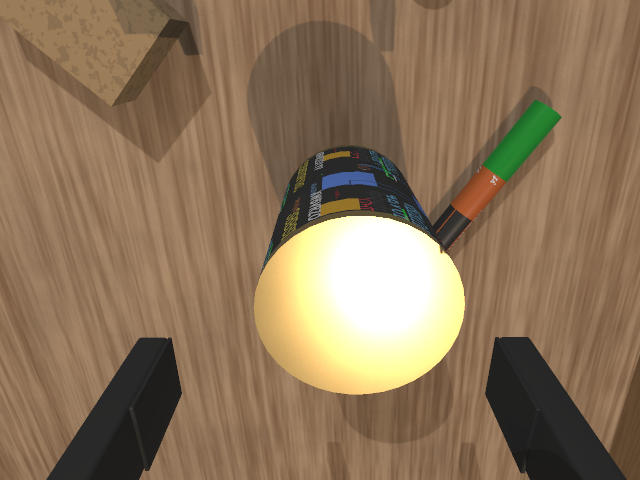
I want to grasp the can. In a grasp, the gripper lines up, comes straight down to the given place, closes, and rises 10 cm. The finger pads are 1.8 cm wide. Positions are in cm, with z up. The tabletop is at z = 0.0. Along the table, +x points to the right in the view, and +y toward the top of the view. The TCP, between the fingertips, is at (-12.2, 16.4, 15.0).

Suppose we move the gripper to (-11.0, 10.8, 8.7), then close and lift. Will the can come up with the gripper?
No
